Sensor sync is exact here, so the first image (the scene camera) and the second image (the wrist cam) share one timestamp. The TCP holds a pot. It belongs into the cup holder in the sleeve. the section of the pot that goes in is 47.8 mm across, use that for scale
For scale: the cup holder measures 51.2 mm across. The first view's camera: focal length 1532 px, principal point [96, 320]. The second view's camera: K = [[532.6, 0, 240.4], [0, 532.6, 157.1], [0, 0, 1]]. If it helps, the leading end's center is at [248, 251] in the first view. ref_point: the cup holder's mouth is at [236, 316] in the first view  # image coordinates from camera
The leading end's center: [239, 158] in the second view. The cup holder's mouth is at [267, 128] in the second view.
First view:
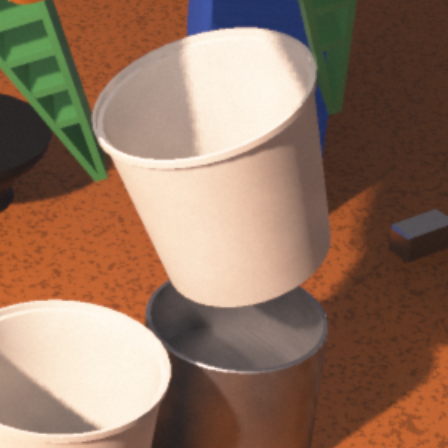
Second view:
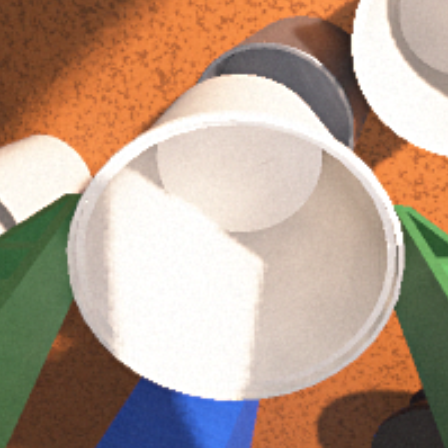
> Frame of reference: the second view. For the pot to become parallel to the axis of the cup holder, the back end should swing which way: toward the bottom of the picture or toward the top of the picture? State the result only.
Down
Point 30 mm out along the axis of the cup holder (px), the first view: [246, 230]
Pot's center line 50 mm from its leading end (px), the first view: [207, 108]
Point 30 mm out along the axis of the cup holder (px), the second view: [235, 168]
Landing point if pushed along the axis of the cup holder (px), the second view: [263, 129]
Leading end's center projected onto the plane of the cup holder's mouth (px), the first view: [241, 315]
